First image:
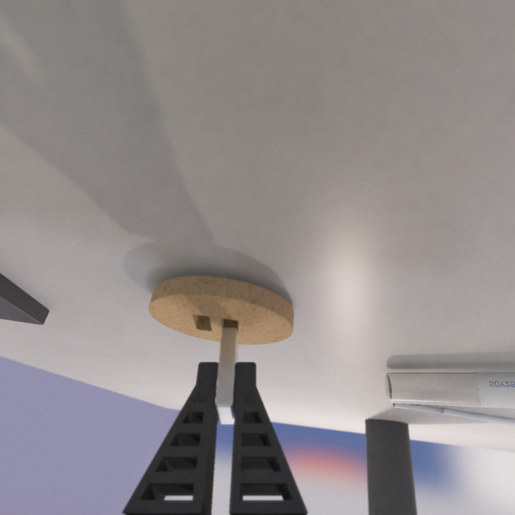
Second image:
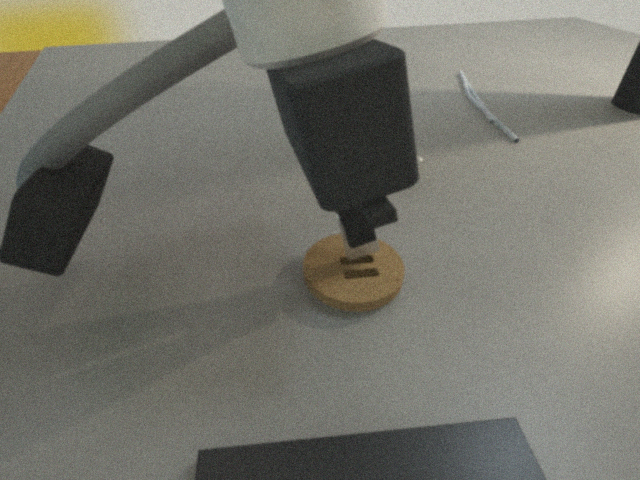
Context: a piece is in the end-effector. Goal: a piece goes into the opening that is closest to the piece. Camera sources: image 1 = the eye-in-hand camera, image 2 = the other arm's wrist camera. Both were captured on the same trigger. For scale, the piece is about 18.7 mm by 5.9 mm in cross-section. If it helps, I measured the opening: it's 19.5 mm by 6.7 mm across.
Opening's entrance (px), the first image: (229, 327)
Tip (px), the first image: (230, 338)
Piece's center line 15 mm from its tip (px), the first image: (228, 374)
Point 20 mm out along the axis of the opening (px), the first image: (221, 379)
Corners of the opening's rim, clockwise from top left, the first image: (221, 318), (238, 320), (237, 335), (222, 332)
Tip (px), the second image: (363, 253)
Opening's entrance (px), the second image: (356, 259)
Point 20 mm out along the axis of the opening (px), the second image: (359, 232)
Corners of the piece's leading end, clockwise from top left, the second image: (347, 256), (376, 246), (378, 251), (350, 260)
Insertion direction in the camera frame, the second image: [-0.02, 0.77, 0.64]
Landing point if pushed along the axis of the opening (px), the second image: (362, 258)
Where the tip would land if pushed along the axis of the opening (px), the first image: (231, 330)
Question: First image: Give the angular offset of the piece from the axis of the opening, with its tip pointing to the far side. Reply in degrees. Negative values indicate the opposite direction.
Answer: 15
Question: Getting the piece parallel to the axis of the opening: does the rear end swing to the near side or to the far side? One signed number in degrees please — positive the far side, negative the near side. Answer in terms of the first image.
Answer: 15
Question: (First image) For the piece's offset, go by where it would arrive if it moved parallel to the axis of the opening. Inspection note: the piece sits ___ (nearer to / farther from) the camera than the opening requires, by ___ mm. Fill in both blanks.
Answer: Farther from, 4 mm
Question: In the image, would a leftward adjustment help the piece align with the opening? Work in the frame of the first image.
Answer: Yes
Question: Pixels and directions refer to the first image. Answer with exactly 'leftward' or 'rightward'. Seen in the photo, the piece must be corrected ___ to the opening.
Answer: leftward
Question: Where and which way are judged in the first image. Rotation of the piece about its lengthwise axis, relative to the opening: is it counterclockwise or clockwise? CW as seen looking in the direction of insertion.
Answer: Counterclockwise
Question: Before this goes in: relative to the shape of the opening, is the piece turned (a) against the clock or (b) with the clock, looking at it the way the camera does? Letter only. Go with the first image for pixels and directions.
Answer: a
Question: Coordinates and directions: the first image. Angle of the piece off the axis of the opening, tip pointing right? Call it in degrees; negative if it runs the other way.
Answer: -5
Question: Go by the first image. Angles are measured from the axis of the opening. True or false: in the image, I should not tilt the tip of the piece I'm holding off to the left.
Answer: True
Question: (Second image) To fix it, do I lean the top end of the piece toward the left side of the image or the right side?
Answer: Right side
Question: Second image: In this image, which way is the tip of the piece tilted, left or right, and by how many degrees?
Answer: Right, 15 degrees
